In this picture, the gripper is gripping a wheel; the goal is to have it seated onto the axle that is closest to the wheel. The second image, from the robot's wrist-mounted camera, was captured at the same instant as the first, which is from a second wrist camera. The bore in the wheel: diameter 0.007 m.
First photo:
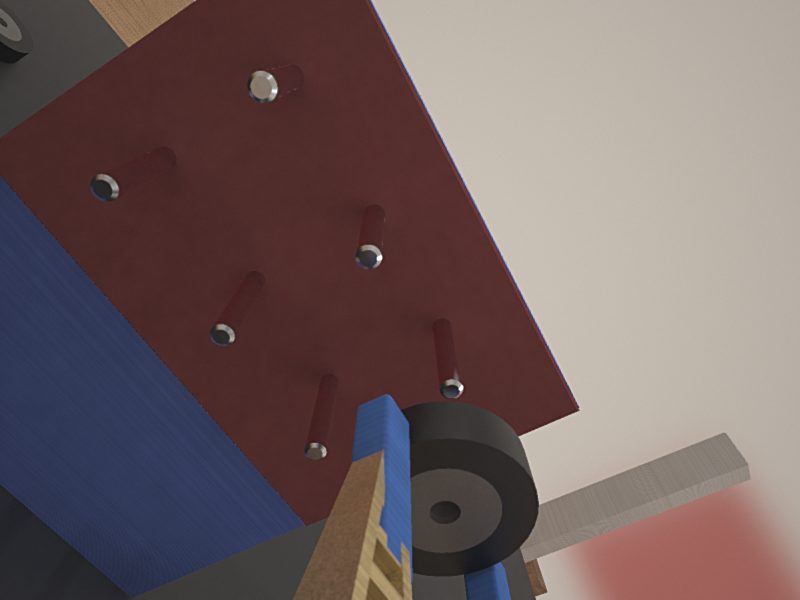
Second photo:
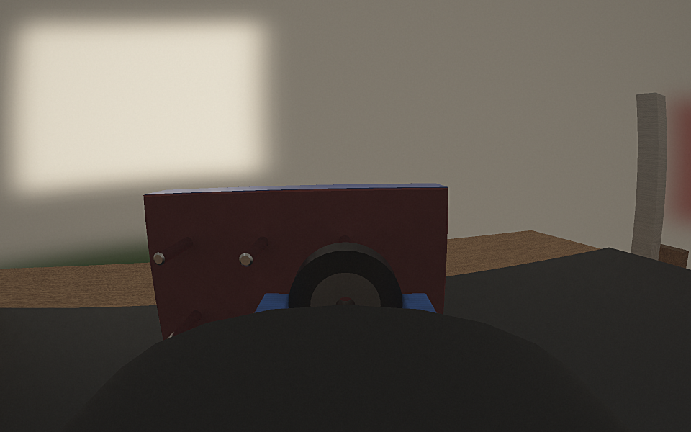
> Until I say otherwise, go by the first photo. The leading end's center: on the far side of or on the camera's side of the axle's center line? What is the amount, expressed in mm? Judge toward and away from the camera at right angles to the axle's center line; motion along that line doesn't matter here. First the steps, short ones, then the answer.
The first photo: leading end at [440, 468], axle at [451, 391]
The second photo: leading end at [345, 292], axle at [344, 259]
Let g be the gap along the axis, d the offset away from the first photo's camera, and s the offset to the right in the first photo
s ≈ -5.2 mm
In the first photo it looks 18.0 mm out along the axis: 0.58 g + 0.82 d + 0.02 s = 18.0
In the second photo it looks 0.4 mm across the axis (right is positive): 0.94 d + 0.35 s = 0.4
Solving: g = 27.9 mm, d = 2.4 mm
Final answer: Far side, 2.4 mm
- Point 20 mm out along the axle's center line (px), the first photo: [458, 437]
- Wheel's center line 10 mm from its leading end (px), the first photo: [443, 500]
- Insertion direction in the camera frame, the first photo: [0.00, -0.43, 0.90]
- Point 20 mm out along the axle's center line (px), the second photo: [344, 272]
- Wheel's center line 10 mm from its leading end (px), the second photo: [345, 302]
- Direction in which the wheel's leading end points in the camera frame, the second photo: [0.00, -0.15, 0.99]
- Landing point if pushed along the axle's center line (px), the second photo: [345, 271]
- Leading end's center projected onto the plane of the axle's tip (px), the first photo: [434, 400]
